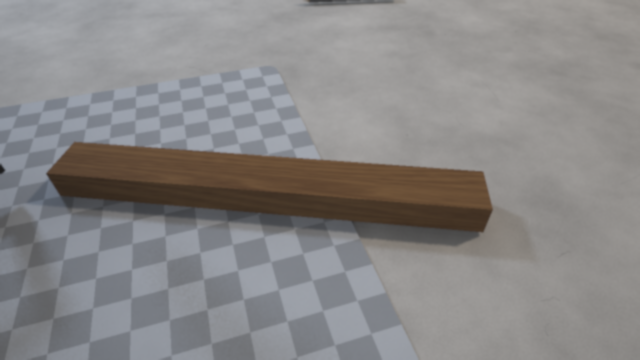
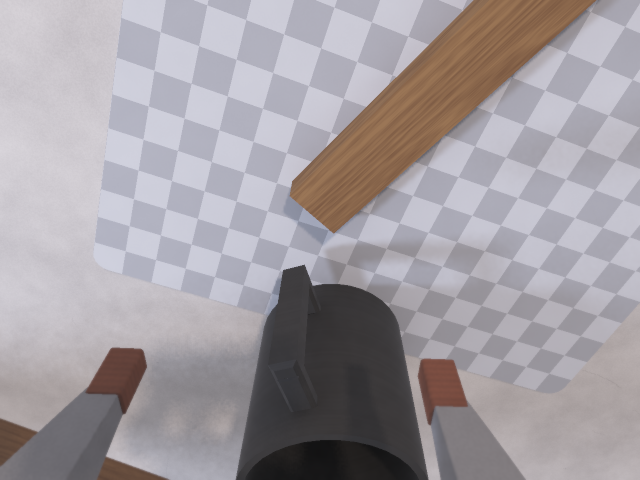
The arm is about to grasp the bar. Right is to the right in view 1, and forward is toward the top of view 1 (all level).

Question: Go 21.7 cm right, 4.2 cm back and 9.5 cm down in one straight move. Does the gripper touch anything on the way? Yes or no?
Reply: No
